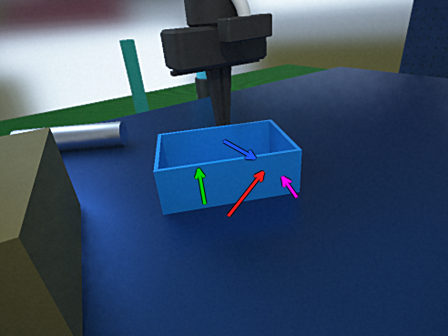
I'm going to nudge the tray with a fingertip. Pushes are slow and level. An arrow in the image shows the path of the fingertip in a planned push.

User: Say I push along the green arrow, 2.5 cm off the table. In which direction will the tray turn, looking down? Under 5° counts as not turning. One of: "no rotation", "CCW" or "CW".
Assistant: CW
